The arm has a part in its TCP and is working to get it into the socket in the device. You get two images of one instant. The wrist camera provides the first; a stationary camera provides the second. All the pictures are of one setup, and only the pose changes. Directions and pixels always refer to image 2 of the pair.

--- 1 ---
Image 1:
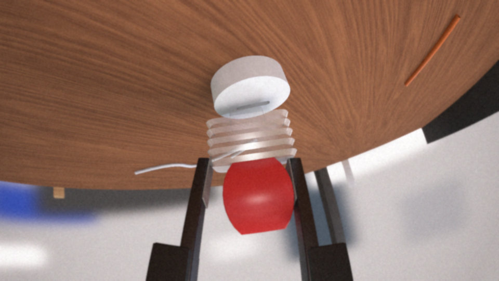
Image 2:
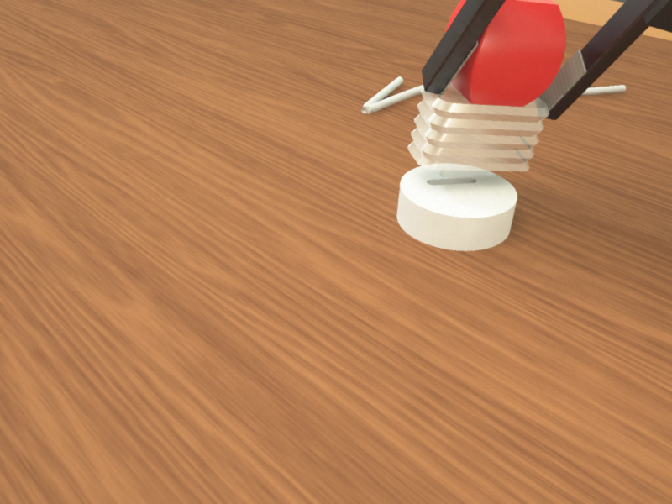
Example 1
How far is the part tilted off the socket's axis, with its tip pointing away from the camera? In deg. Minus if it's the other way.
1
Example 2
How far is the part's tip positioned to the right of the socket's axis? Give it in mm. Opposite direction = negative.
4
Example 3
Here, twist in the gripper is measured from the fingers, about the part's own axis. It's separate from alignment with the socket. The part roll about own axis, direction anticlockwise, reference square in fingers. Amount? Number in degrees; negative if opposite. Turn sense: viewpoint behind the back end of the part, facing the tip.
3
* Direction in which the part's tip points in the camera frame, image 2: [-0.15, 0.80, 0.57]

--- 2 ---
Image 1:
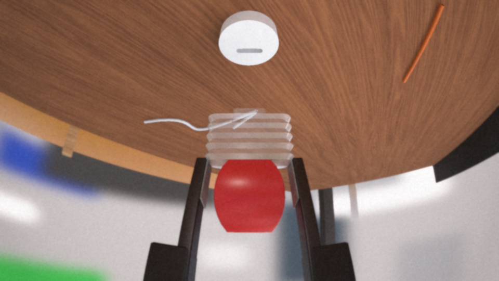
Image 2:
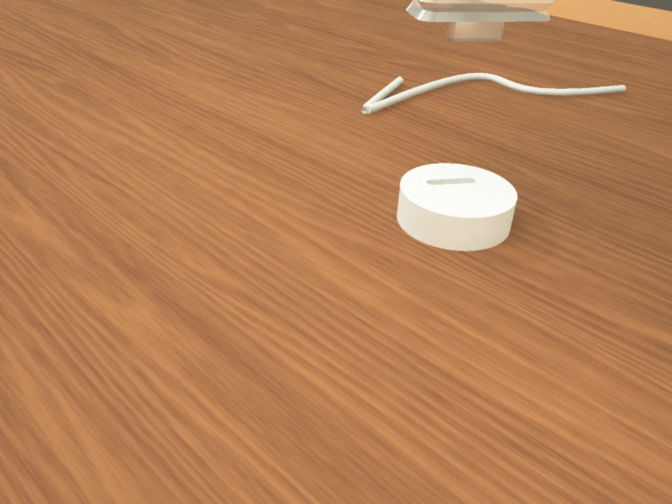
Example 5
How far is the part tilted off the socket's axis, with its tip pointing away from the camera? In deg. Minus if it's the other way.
0
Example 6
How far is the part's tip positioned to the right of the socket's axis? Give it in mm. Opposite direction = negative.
0
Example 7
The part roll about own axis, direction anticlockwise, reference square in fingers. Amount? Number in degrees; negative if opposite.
0
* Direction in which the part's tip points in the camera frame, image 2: [-0.04, 0.83, 0.55]

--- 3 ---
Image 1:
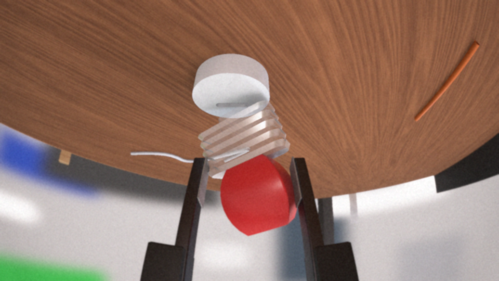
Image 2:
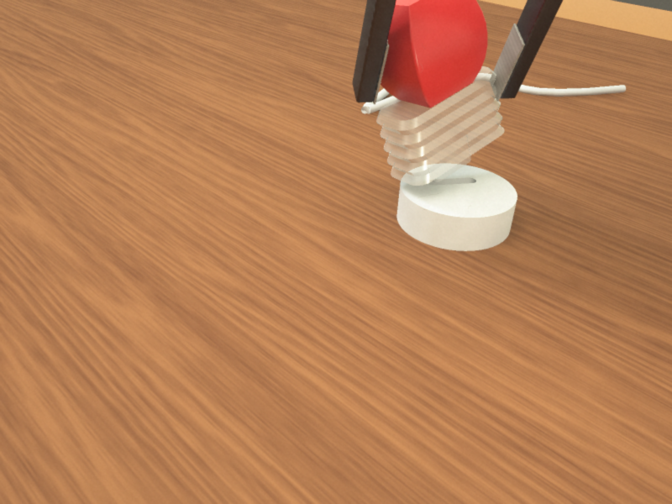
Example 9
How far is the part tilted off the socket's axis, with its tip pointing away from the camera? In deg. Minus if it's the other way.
7
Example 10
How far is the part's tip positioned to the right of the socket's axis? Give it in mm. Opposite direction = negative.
-1
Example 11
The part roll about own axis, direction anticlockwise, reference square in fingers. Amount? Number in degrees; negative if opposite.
24
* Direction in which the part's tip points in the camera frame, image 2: [0.28, 0.78, 0.57]

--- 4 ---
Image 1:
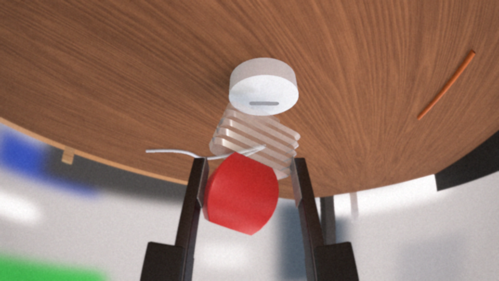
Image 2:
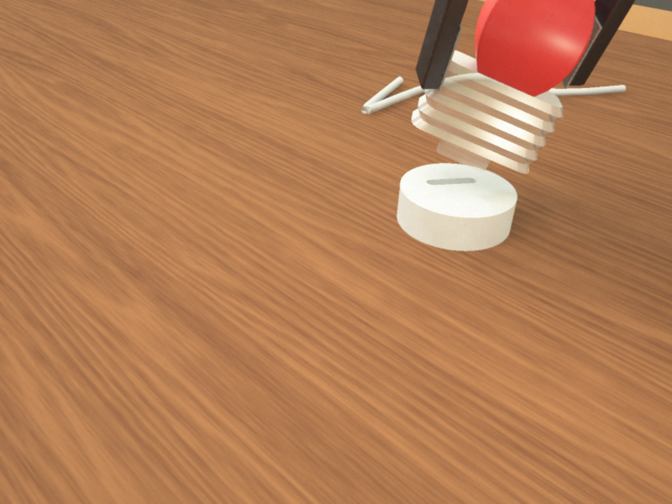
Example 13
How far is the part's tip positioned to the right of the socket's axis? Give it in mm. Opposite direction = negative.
2
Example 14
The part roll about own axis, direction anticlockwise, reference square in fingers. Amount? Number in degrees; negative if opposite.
-21
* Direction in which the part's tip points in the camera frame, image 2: [-0.35, 0.78, 0.52]
